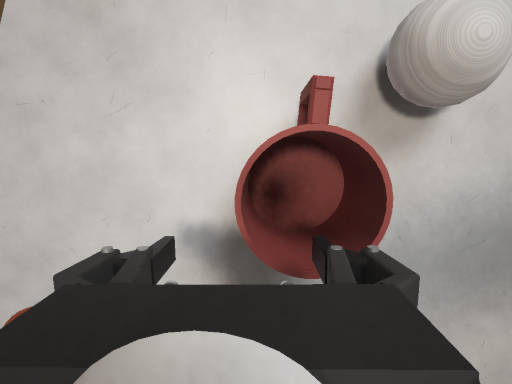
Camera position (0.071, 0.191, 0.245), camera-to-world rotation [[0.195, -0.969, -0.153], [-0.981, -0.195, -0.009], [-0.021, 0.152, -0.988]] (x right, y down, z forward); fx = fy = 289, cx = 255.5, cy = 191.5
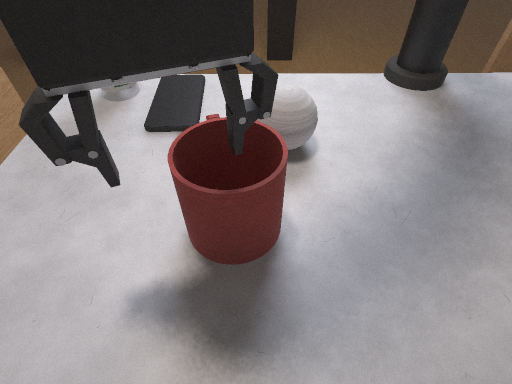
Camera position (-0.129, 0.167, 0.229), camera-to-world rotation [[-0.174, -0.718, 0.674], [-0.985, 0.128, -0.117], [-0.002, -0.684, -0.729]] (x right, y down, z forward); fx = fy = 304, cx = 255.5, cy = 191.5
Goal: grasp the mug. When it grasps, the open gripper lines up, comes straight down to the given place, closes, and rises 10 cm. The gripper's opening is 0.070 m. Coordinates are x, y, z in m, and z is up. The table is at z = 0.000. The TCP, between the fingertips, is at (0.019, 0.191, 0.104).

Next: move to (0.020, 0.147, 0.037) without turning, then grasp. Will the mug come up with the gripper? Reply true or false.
false

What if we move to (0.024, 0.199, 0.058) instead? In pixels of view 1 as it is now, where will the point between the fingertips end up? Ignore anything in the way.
(236, 214)
